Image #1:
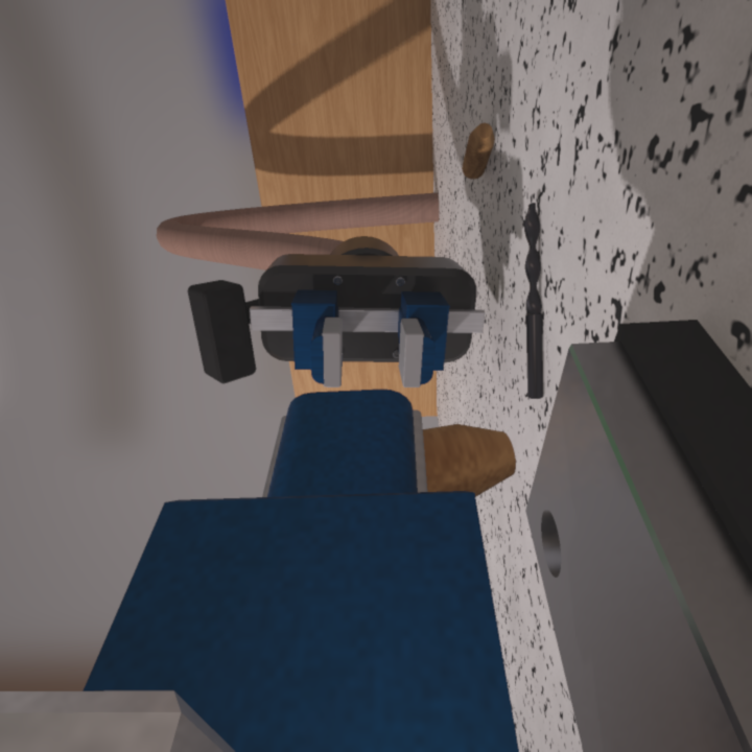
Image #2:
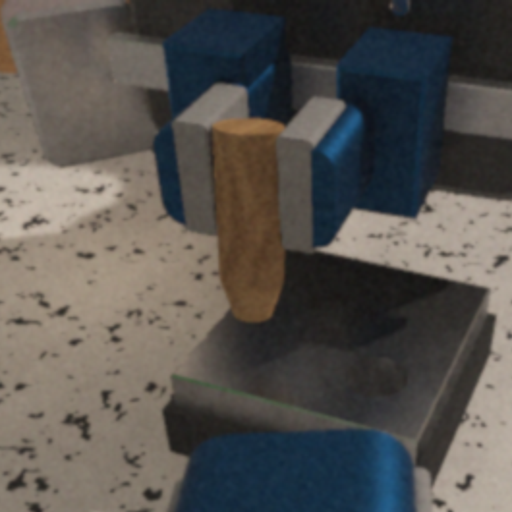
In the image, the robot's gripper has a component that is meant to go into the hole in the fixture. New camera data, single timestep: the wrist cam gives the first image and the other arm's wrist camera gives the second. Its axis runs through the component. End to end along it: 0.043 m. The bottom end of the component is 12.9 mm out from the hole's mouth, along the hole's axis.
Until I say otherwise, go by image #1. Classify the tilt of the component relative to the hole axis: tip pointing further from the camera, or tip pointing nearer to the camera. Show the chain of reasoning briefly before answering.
If it were straight, the component would be seen about 79° from end-on
It's seen about 71° from end-on
Its tail end leans 79 - 71 = 8° nearer to the camera, so its tip points further from the camera
Answer: Further
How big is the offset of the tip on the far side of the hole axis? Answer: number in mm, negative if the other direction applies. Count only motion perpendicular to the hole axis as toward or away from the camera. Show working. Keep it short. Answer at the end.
Image #1: tip at (506, 453), hole at (550, 542)
Image #2: tip at (252, 314), hole at (376, 376)
Let g be the gap along the axis, d the offset away from image #1's camera, and s the offset downward in image #1
s ≈ -19.2 mm
In image #1 it looks 6.0 mm out along the axis: 0.97 g + 0.25 d + 0.02 s = 6.0
In image #2 it looks 13.5 mm out along the axis: 0.78 g - 0.47 d + 0.41 s = 13.5
Solving: g = 12.8 mm, d = -24.2 mm
Answer: -24.2
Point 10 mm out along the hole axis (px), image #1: (508, 543)
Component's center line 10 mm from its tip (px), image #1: (459, 461)
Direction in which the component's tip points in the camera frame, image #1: [0.98, -0.15, 0.10]
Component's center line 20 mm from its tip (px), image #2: (251, 231)
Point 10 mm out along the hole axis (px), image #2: (378, 343)
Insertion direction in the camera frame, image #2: [-0.02, 0.71, 0.70]
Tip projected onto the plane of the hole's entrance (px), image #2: (256, 357)
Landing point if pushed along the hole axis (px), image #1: (571, 451)
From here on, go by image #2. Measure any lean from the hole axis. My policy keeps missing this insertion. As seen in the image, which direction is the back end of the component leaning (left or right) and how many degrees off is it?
Right, 2 degrees
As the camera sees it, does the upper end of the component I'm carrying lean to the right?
Yes
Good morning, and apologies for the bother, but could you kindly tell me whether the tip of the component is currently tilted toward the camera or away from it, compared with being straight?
Toward
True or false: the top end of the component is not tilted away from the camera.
False
